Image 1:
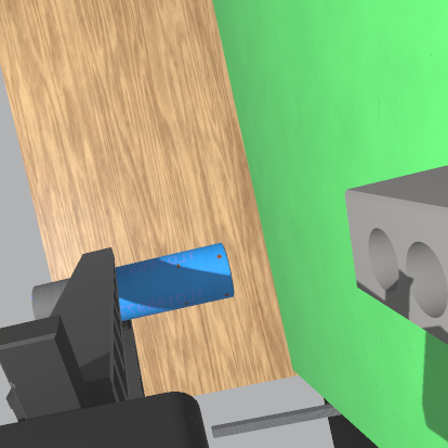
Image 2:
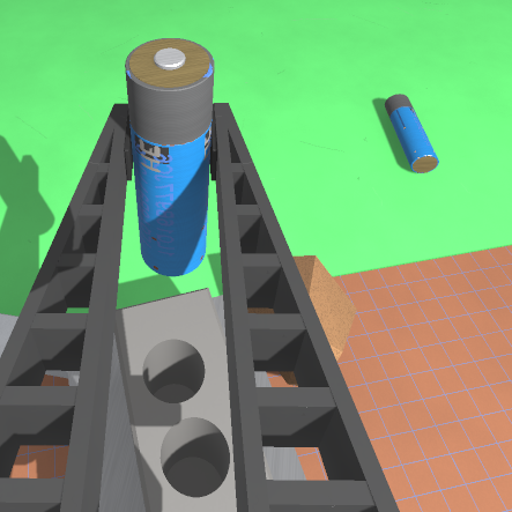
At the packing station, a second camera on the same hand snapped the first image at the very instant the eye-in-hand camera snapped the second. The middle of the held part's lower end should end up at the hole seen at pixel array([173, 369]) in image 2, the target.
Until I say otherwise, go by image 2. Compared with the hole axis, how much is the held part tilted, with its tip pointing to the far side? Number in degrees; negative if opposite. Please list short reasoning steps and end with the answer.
If it were straight, the held part would be seen about 34° from end-on
It's seen about 34° from end-on
Its back end leans 34 - 34 = 0°
Answer: 0

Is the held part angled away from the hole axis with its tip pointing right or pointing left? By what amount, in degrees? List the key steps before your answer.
Tip at (173, 248)
50 mm back along its center line: (170, 116)
If it were straight, that would be at (170, 116)
The difference has a component of 0.0 px right
At about 4.51 px/mm, that's 0.0 / 4.51 = 0.0 mm
Its back end leans asin(0.0 / 50) = 0° that way
Answer: 0 degrees

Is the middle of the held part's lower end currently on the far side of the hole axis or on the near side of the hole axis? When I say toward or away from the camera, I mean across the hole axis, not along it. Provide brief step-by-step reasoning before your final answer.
Image 2: tip at (173, 248), hole at (173, 369)
Image 1: tip at (227, 269), hole at (382, 260)
Let g be the gap along the axis, d the offset away from image 2's camera, and s the offset to the right in image 2
s ≈ 0.6 mm
In image 2 it looks 30.5 mm out along the axis: 0.4 g + 0.92 d = 30.5
In image 1 it looks 44.3 mm out along the axis: 0.94 g + 0.31 d - 0.18 s = 44.3
Solving: g = 42.4 mm, d = 14.7 mm
Answer: Far side

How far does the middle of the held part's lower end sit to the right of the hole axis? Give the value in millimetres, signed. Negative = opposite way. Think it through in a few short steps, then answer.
Tip at (173, 248), hole at (173, 369)
Gap along the axis ≈ 42.7 mm
Pushed straight in, it lands at (174, 323)
Its miss has a component of 2.0 px right
Scale that way ≈ 3.12 px/mm
Offset = 2.0 / 3.12 = 0.6 mm
Answer: 0.6

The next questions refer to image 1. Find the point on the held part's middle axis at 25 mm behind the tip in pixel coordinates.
(153, 286)

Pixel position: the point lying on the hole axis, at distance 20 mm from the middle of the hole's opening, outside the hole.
(313, 275)

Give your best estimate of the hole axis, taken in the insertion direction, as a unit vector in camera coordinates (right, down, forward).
[0.97, -0.22, -0.13]

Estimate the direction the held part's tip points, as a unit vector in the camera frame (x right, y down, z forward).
[0.97, -0.22, -0.13]

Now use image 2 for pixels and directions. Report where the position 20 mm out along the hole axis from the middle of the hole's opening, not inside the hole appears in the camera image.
(173, 339)

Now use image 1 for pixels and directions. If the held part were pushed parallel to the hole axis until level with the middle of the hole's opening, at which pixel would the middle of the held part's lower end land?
(361, 239)
